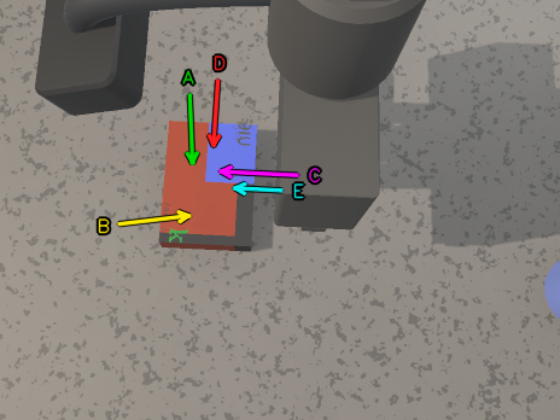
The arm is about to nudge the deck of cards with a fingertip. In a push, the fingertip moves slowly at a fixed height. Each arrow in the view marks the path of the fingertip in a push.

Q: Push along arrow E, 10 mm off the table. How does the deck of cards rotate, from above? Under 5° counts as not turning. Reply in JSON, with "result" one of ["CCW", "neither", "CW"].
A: {"result": "neither"}
